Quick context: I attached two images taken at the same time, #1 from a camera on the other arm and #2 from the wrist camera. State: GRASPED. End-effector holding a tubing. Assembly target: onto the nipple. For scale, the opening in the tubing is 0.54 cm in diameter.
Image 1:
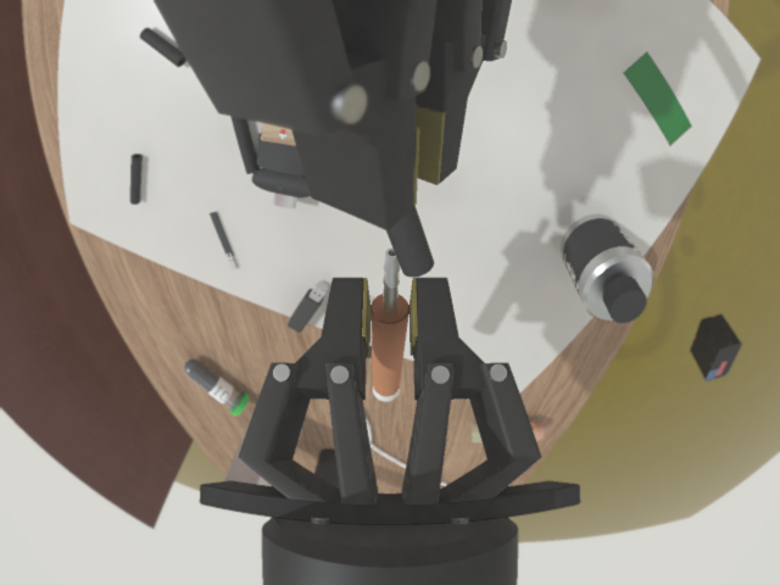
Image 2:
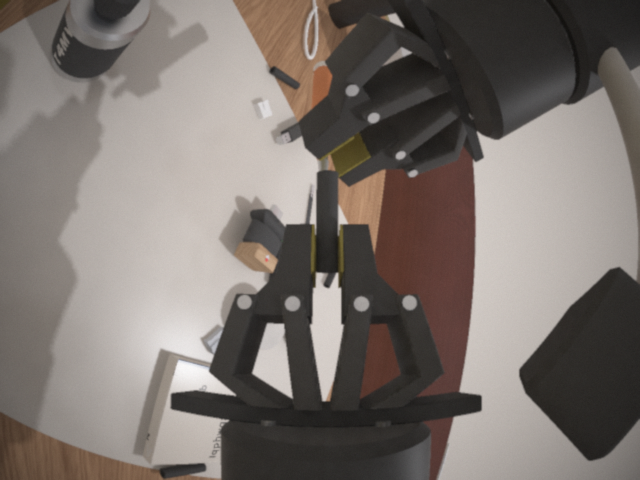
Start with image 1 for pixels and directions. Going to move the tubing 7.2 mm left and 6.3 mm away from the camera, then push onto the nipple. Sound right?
No. Tilt the tubing's back end 22° right and 14° toward the camera, pivoting on its leading end. Then make that move, and slide it straight on.

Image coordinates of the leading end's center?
(418, 267)

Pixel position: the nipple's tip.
(392, 252)

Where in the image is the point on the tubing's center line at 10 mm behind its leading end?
(406, 235)

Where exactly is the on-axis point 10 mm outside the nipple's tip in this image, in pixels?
(393, 225)

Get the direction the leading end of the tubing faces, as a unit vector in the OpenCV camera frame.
[0.33, 0.76, 0.56]

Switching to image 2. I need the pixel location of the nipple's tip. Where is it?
(322, 183)

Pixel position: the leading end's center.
(327, 172)

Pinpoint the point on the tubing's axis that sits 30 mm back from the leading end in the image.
(327, 250)

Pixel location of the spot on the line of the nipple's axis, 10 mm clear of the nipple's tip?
(322, 203)

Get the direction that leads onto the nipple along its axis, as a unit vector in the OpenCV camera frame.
[0.01, -0.89, 0.46]

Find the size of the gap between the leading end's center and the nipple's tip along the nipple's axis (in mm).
1.9 mm

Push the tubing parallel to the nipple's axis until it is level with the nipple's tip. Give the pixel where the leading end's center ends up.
(327, 169)

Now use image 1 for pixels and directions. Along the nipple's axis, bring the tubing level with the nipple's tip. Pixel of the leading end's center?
(417, 272)

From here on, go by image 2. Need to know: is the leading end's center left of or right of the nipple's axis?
Right

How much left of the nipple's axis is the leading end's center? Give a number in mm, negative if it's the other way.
-1.8
